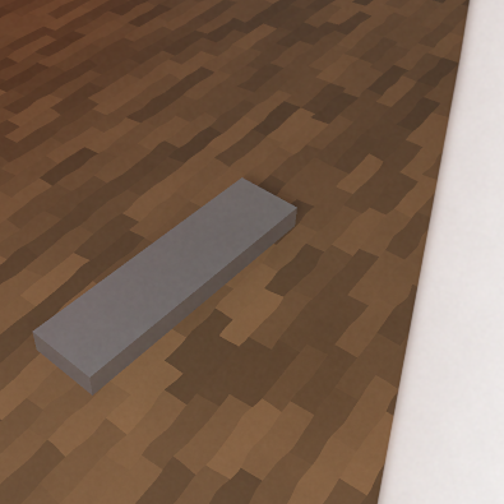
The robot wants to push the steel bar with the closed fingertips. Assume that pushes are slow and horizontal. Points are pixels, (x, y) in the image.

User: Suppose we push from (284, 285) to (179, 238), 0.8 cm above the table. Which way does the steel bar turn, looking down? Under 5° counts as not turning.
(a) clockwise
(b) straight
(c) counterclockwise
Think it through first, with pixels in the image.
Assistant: In the image, it goes mostly left.
The center of mass is at (176, 273).
The push's line passes above the center of mass.
Pushing left, above the center of mass, turns it counterclockwise.
Answer: c
